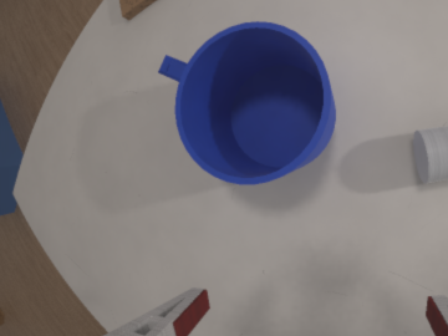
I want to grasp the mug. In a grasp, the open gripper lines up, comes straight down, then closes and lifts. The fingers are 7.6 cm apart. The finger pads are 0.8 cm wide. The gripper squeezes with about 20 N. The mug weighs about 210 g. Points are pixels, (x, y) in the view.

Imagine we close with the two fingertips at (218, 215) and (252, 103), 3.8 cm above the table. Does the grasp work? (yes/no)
yes
